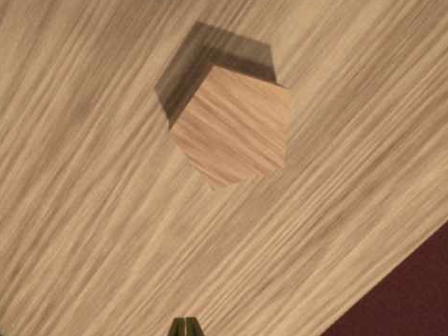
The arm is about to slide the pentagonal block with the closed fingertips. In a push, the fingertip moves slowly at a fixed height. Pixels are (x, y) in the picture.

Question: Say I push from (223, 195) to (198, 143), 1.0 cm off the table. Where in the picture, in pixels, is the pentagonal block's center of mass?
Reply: (230, 125)

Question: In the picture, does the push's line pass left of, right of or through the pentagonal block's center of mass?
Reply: Left of it

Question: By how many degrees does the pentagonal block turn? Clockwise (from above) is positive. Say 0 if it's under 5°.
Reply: 28
